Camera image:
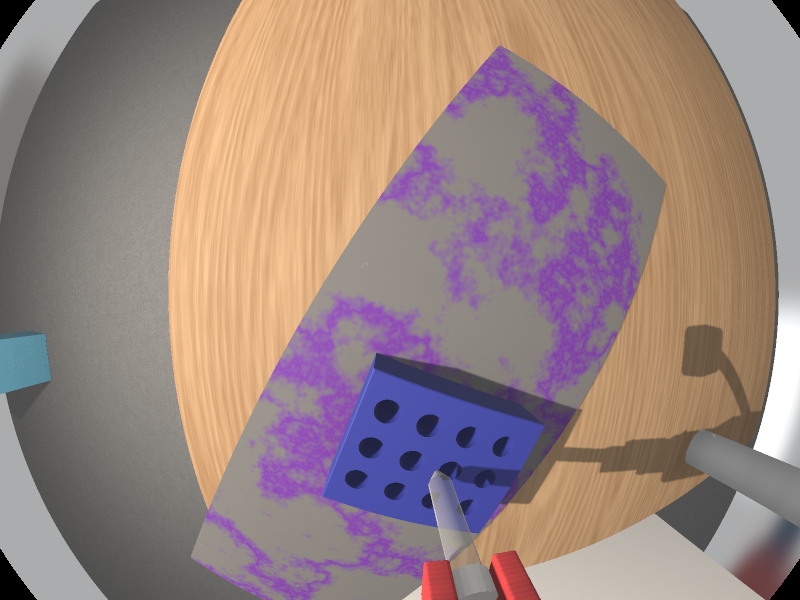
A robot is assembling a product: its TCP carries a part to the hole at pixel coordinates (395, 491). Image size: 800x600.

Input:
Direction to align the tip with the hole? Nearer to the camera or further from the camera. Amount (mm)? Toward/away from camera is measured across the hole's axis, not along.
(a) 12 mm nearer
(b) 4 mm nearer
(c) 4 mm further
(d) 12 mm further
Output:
d
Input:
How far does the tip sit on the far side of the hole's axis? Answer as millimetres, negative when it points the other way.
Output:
-12
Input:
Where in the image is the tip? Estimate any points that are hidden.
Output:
[436, 472]
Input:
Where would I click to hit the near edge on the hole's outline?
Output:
[394, 482]
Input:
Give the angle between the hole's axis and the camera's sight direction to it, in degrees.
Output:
38°
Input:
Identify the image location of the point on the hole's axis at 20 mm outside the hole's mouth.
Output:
[397, 512]
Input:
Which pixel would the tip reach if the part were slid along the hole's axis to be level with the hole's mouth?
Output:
[436, 469]
